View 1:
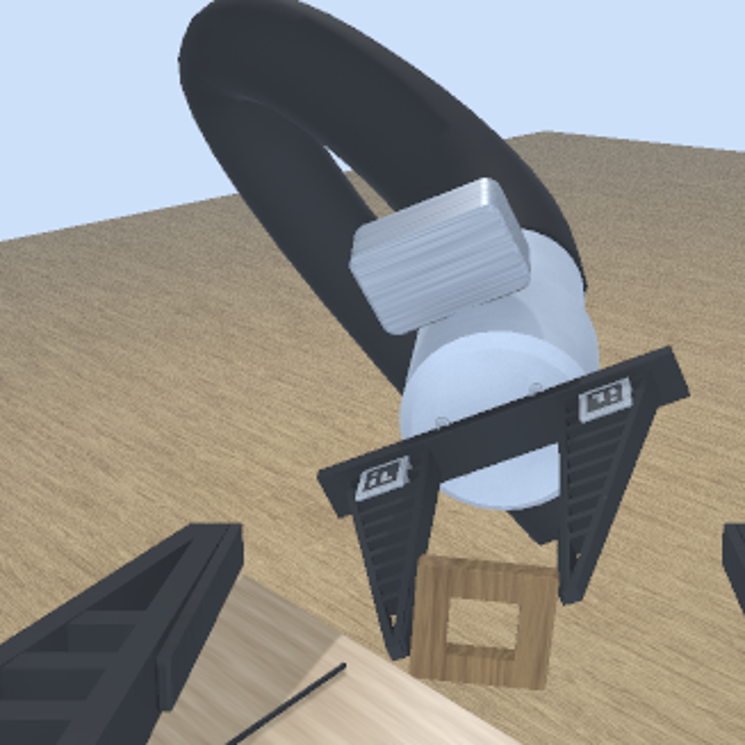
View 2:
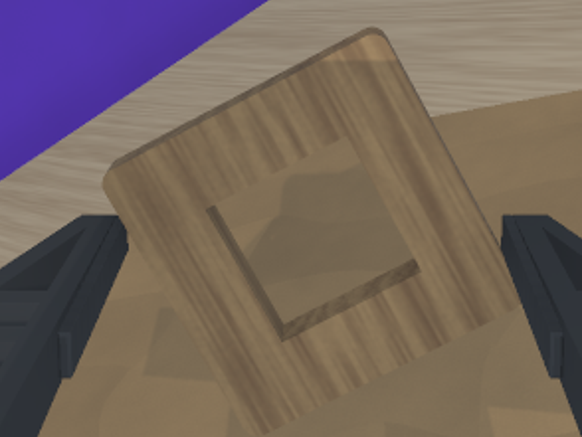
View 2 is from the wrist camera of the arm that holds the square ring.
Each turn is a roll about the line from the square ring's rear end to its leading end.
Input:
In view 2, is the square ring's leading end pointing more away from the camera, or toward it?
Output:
Away

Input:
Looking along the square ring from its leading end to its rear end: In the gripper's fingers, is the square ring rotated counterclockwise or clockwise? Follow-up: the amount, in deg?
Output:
28 degrees clockwise

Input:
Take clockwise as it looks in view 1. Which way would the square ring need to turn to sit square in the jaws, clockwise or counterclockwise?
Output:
Counterclockwise
